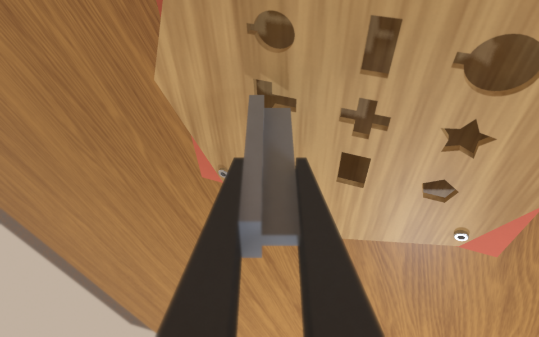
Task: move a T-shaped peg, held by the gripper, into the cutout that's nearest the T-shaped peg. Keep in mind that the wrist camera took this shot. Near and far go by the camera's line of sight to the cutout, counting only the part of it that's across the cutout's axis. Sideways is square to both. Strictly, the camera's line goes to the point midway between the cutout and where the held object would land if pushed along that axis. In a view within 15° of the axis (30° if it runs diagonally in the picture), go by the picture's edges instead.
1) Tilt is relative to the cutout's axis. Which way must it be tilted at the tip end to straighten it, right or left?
right
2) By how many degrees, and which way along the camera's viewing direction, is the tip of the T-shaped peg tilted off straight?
14° away from the camera
